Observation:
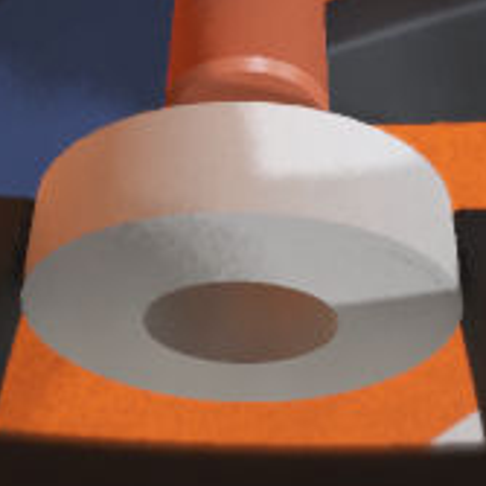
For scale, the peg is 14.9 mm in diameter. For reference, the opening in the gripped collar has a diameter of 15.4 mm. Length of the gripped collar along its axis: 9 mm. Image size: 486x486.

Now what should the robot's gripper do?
It's lined up and straight, so slide it straight on.
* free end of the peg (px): [246, 117]
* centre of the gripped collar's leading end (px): [243, 226]
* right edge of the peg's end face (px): [318, 119]
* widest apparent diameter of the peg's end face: 144 px
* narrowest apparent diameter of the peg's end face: 87 px
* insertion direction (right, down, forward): [0.02, -0.72, 0.69]
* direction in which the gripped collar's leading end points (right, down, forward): [0.02, -0.72, 0.69]
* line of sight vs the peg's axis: 53°
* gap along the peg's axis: 11.4 mm
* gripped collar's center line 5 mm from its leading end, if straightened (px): [242, 279]
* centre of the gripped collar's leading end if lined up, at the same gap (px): [243, 225]
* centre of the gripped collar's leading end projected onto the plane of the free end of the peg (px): [246, 119]
